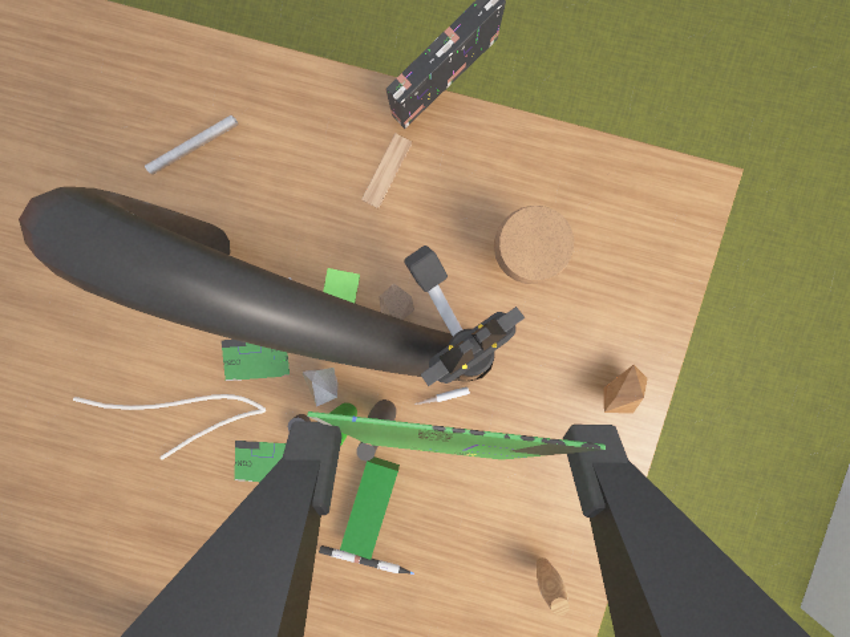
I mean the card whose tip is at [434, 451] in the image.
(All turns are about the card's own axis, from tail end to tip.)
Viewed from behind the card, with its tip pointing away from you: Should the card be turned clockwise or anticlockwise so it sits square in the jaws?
Anticlockwise
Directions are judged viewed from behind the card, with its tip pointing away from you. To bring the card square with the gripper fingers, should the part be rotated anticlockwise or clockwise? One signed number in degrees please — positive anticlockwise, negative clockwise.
6
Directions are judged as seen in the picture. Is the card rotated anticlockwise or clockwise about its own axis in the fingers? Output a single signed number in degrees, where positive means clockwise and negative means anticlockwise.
6
